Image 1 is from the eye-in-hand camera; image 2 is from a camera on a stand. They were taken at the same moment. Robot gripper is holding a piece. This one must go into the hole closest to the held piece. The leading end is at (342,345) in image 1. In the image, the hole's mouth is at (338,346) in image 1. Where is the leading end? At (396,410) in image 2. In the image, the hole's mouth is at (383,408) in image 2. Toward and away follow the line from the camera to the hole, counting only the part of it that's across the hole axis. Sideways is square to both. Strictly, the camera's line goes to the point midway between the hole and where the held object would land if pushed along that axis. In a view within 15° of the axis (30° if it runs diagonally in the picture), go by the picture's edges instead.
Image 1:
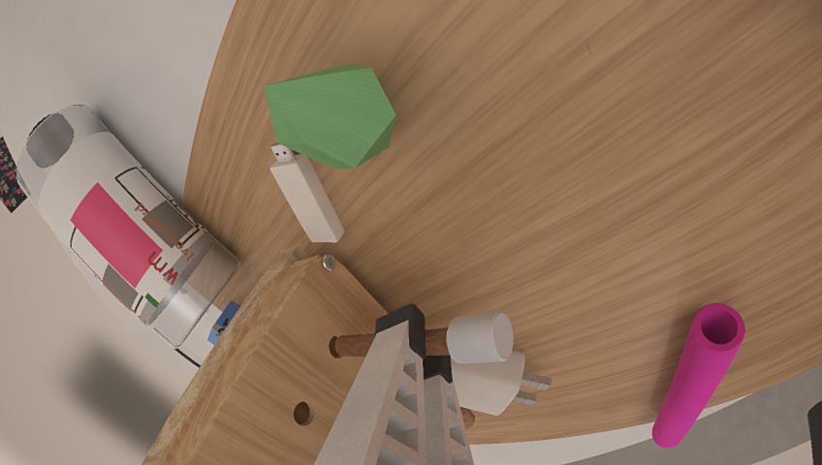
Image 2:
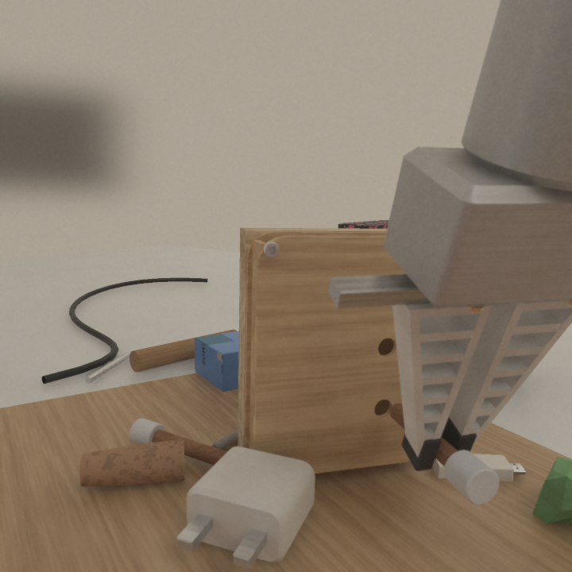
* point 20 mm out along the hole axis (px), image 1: (374,346)
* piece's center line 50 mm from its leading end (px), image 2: (460,467)
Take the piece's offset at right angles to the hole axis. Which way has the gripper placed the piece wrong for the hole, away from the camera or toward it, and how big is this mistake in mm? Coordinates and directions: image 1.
Toward the camera, 4 mm.
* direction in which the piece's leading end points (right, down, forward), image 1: [-0.78, 0.23, 0.58]
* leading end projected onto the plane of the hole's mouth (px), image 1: (330,345)
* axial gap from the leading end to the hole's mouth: 7 mm
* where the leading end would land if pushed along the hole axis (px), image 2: (389,404)
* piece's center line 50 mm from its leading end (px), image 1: (460,340)
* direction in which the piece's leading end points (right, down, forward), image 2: [-0.26, -0.19, 0.95]
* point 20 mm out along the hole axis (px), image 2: (403,427)
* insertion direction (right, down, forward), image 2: [-0.26, -0.19, 0.95]
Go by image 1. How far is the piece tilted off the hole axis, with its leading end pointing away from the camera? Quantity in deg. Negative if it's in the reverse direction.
0
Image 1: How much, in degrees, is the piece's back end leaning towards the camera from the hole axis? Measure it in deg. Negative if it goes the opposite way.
0
